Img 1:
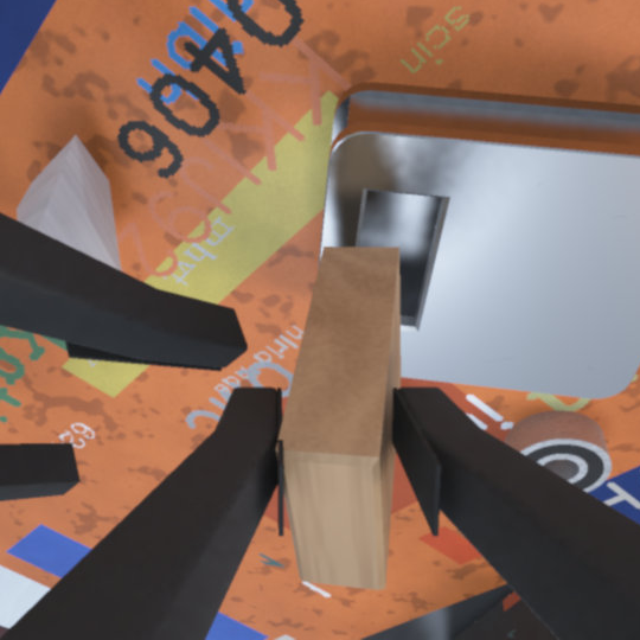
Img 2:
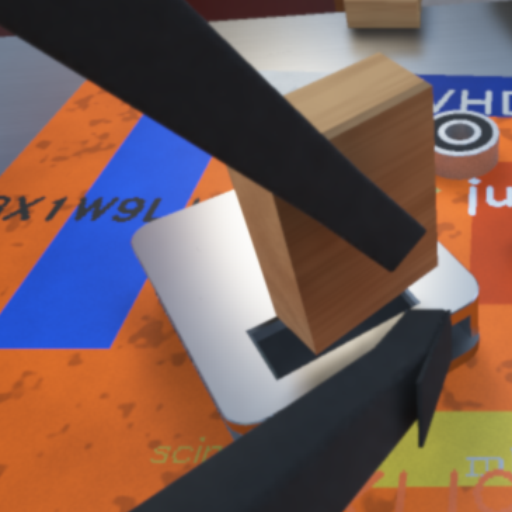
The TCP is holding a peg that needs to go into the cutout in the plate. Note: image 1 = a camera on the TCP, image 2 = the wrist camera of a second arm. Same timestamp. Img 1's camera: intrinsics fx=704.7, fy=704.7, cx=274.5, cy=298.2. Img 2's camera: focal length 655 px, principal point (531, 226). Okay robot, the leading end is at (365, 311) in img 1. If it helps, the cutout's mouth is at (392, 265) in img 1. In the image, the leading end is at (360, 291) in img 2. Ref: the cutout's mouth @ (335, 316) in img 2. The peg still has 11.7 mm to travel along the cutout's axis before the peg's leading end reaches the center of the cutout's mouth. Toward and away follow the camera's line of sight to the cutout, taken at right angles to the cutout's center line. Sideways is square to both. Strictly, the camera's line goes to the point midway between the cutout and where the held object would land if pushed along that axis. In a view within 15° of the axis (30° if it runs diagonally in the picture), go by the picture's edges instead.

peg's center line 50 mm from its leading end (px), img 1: (342, 474)
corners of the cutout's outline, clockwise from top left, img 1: (367, 192), (445, 200), (415, 329), (348, 321)
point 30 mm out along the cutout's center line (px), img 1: (393, 347)
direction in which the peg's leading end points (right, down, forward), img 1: [0.19, -0.63, 0.76]
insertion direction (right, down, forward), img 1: [0.12, -0.65, 0.75]
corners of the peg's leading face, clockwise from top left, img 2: (283, 317), (397, 240), (432, 268), (318, 351)
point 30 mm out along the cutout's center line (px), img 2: (317, 240)
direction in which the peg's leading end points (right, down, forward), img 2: [-0.08, 0.69, 0.72]
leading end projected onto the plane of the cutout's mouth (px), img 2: (366, 319)
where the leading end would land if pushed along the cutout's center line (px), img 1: (366, 282)
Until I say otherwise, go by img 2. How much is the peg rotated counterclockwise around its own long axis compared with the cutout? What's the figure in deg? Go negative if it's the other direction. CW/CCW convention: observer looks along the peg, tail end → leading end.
9
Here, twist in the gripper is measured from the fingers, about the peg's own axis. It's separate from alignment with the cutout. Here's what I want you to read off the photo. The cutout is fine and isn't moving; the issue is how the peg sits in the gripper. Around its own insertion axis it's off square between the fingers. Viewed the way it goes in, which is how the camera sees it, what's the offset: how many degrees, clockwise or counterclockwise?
7 degrees counterclockwise
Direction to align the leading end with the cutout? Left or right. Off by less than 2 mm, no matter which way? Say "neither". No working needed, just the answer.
left
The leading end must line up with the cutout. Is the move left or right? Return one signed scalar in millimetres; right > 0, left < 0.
-7.9
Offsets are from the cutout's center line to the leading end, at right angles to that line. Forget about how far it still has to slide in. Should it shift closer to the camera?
No
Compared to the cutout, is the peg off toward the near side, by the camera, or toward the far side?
Toward the near side, 3.7 mm.
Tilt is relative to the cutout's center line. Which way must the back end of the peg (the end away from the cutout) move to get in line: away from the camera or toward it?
Away from the camera
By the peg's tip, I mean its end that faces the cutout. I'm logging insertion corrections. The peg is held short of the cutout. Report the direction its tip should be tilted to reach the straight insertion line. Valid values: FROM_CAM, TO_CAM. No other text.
TO_CAM
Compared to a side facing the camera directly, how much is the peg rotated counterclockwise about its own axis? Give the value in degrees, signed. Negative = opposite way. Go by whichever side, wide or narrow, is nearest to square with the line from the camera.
31
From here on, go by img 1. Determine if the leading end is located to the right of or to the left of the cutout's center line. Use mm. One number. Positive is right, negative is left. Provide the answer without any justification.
-6.8
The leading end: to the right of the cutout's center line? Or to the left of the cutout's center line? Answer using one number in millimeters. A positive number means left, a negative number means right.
6.8
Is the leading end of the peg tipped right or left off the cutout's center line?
right
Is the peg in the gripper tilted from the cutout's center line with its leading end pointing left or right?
right
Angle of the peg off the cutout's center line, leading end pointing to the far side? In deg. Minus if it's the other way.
1
